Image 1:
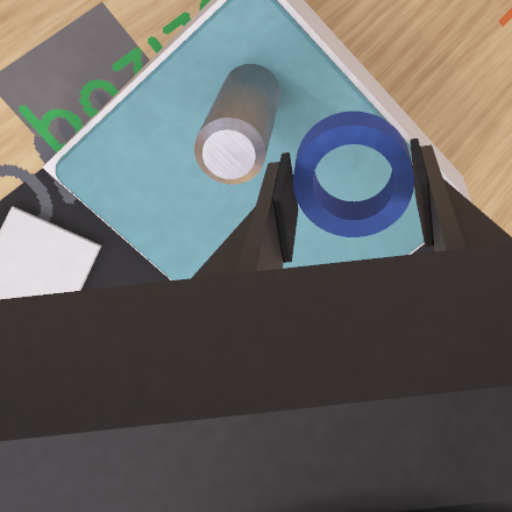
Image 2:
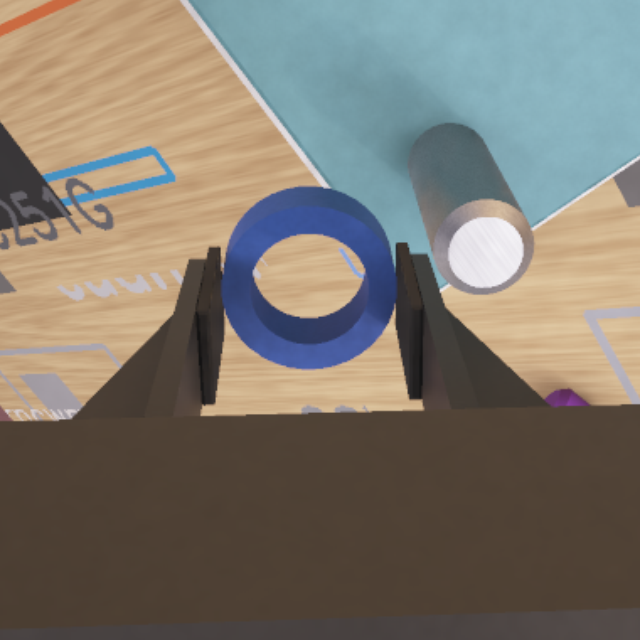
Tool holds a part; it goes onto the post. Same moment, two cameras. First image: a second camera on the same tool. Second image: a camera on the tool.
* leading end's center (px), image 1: (353, 165)
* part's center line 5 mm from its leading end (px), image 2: (309, 279)
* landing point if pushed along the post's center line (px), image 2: (308, 243)
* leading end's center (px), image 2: (308, 265)
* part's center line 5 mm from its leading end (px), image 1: (353, 175)
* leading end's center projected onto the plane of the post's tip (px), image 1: (353, 150)
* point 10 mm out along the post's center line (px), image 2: (496, 278)

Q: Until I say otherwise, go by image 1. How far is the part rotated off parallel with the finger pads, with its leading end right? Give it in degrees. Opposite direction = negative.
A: 0
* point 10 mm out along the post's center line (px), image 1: (222, 173)
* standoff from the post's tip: 9 mm

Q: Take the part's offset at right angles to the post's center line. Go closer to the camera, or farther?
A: Farther.
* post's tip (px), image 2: (485, 252)
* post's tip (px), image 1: (228, 154)

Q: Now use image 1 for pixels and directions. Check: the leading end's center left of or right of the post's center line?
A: right

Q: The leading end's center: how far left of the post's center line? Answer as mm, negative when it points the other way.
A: -24

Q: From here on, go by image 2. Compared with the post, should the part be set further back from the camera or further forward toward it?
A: Further back

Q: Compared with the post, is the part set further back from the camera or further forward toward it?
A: Further forward
